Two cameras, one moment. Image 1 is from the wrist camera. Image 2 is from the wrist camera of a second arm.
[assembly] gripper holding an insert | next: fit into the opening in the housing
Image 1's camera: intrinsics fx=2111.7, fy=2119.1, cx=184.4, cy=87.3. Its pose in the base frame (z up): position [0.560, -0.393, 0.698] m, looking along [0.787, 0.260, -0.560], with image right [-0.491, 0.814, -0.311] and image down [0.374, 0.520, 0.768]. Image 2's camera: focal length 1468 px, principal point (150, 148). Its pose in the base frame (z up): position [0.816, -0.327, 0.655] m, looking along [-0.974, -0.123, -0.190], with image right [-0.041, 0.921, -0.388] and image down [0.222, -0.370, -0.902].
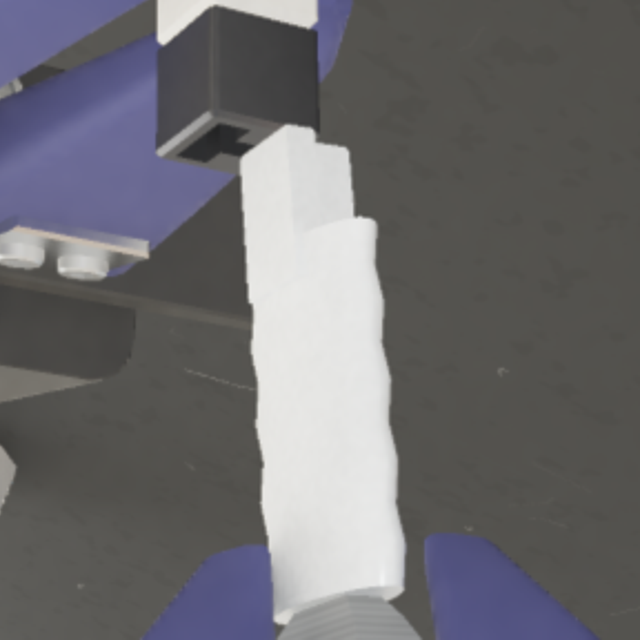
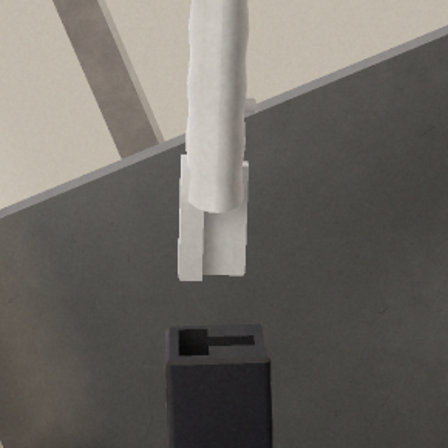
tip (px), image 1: (302, 146)
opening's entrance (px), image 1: (237, 148)
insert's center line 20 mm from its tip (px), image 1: (322, 419)
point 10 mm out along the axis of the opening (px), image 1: (237, 272)
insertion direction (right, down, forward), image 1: [0.01, -0.90, 0.43]
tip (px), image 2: (211, 272)
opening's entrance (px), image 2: (216, 341)
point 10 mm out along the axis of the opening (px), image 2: (213, 237)
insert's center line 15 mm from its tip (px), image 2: (215, 123)
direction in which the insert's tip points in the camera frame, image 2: [-0.02, 0.97, 0.22]
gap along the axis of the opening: 3.7 mm
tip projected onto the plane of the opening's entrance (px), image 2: (212, 307)
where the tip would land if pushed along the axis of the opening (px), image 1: (301, 100)
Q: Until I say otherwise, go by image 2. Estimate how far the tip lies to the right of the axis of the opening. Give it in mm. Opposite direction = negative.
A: -0.3
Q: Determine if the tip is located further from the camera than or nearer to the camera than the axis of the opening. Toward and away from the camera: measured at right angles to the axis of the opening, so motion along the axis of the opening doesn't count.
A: further
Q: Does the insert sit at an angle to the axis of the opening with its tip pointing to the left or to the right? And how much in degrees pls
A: 3° left
